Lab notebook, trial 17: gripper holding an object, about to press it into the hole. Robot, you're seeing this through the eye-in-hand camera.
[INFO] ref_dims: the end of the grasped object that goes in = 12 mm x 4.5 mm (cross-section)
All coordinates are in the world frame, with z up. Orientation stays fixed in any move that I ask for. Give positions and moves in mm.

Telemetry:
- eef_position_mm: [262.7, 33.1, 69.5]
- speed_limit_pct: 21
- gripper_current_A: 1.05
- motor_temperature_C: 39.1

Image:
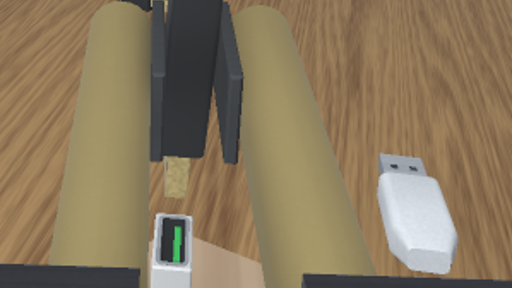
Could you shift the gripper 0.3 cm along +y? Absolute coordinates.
[262.7, 36.1, 69.5]
